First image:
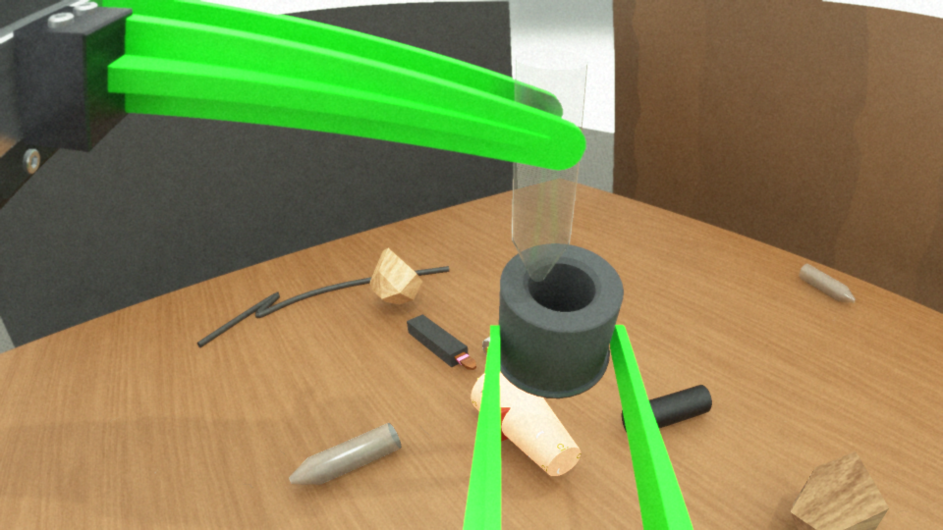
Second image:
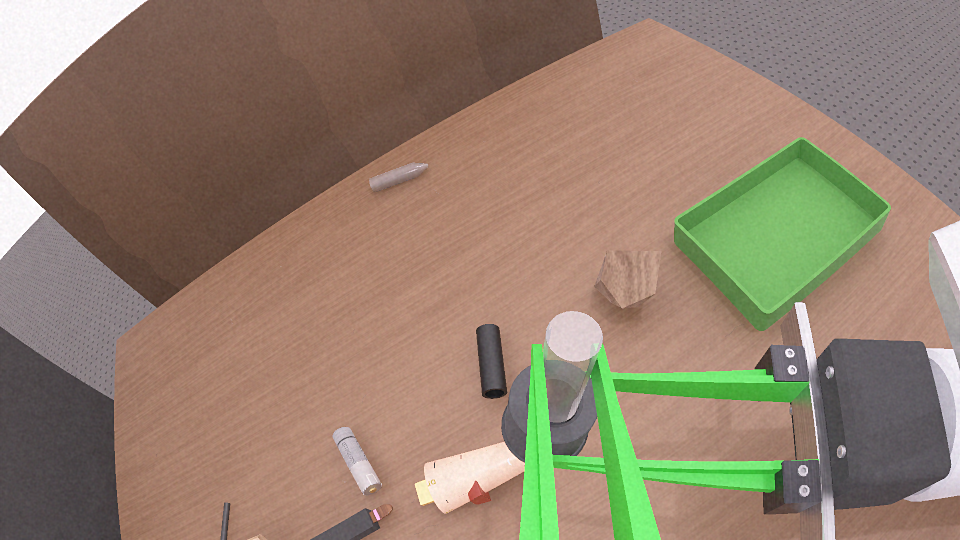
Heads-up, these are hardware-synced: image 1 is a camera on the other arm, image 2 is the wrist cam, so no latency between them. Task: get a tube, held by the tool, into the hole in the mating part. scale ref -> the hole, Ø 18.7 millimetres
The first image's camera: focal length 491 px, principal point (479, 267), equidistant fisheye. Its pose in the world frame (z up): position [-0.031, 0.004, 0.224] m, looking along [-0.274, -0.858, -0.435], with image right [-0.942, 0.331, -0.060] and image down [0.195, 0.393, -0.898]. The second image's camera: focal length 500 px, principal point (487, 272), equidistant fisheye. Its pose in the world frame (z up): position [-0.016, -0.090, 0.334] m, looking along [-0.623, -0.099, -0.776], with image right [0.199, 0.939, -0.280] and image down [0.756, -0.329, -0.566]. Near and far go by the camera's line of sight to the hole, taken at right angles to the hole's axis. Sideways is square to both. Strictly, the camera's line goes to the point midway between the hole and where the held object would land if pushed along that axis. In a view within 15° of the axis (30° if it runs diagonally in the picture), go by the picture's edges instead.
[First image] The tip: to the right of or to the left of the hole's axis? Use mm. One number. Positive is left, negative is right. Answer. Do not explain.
6.8

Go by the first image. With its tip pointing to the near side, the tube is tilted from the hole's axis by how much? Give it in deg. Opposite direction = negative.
2

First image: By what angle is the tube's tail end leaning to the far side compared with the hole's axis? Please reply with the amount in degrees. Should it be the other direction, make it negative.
2

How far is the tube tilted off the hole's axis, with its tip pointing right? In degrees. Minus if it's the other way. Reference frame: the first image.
1

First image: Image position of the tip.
(537, 277)

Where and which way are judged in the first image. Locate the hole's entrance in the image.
(562, 283)

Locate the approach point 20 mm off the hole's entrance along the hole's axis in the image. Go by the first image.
(571, 224)

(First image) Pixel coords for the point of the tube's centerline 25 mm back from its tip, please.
(543, 198)

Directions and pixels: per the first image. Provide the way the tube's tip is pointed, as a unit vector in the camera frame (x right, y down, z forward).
[0.02, 0.76, 0.65]

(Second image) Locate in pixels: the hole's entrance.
(554, 400)

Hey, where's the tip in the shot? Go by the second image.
(552, 415)

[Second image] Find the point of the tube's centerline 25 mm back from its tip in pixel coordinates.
(560, 388)

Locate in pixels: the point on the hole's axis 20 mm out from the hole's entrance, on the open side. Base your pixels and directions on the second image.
(563, 377)

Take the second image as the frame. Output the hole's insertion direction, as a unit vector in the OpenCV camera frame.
[-0.02, 0.60, 0.80]

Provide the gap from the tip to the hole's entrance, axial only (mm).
1.8

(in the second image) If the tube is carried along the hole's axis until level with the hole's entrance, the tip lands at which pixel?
(551, 417)

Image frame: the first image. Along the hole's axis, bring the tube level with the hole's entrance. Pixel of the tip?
(537, 281)
